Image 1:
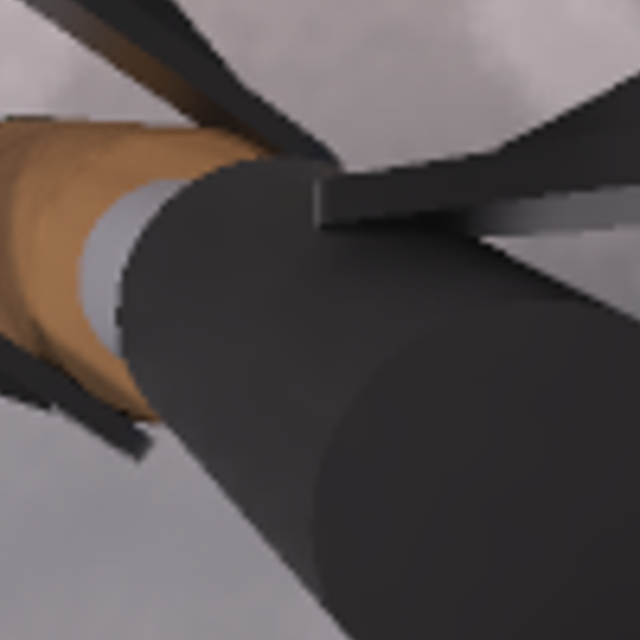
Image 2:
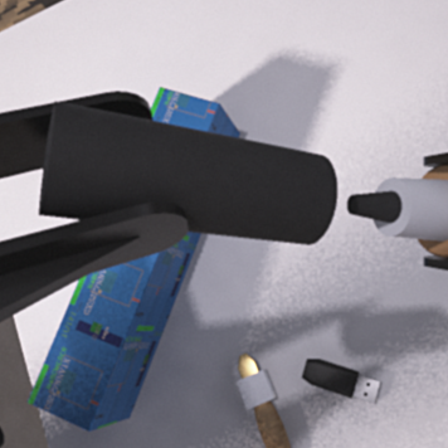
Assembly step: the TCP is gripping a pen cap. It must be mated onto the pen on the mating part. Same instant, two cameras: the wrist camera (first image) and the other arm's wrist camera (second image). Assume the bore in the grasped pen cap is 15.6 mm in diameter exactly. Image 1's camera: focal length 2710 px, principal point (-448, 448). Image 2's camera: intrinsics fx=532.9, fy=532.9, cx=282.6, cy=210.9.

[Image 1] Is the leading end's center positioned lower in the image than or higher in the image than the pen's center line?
higher
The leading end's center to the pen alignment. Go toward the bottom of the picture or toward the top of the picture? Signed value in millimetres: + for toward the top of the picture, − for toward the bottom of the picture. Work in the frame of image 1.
-0.7
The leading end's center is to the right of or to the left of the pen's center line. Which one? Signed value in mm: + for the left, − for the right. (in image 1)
1.7
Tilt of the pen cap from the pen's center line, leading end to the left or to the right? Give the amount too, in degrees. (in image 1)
0 deg
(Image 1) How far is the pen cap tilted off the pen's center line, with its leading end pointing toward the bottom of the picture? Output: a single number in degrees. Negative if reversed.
-6
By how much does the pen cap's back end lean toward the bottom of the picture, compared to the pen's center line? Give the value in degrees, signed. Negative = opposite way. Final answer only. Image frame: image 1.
6
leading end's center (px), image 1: (268, 307)
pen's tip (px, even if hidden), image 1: (256, 305)
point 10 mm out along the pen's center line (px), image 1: (292, 318)
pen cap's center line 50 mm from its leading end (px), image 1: (529, 512)
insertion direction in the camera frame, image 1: [0.04, -0.13, 0.99]
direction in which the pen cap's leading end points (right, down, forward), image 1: [0.03, -0.23, 0.97]
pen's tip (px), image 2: (352, 204)
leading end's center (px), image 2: (313, 199)
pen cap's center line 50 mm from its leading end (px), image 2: (47, 158)
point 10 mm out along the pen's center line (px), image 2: (314, 202)
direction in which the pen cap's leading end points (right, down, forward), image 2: [0.89, 0.12, 0.45]
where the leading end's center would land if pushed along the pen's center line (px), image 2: (358, 202)
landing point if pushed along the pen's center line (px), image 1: (230, 294)
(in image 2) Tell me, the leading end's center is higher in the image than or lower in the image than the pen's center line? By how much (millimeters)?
higher, 0.5 mm
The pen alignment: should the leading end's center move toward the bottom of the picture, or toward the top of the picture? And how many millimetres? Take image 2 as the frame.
down, 0.5 mm
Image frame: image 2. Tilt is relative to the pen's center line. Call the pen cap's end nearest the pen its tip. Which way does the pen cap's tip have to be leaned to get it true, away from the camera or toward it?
Away
